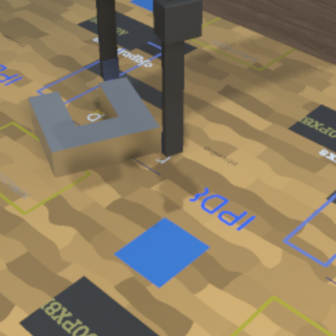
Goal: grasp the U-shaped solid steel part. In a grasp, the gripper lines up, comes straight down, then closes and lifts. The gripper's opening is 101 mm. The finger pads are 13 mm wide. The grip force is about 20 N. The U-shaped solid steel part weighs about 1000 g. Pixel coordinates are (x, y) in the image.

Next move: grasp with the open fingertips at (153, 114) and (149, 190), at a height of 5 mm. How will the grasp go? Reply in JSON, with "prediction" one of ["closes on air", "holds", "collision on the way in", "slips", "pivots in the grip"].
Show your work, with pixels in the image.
Way in: clear.
The fingers overlap it by 20 mm from their tips.
They meet a corner or a slope.
That's too steep for friction to hold.
Answer: {"prediction": "slips"}
